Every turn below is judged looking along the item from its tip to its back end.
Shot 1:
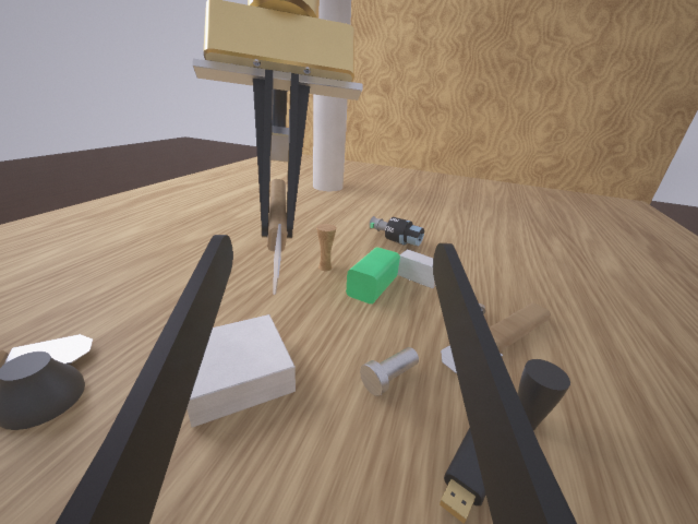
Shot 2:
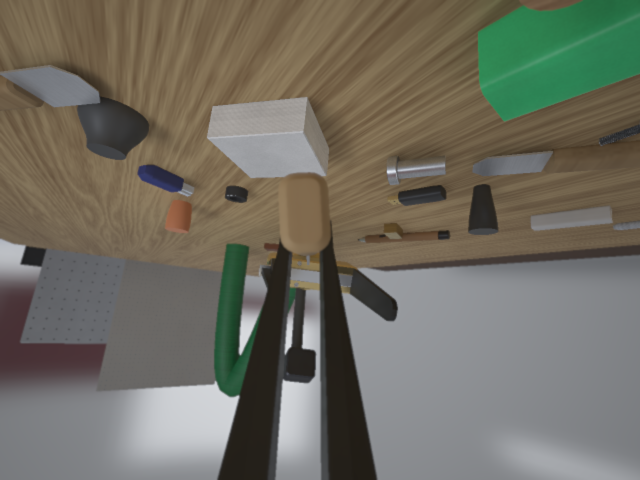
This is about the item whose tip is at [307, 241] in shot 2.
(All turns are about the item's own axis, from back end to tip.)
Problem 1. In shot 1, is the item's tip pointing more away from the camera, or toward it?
toward

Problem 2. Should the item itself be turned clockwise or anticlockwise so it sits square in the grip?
anticlockwise

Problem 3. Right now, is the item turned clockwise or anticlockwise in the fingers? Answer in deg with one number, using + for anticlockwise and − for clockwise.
-5
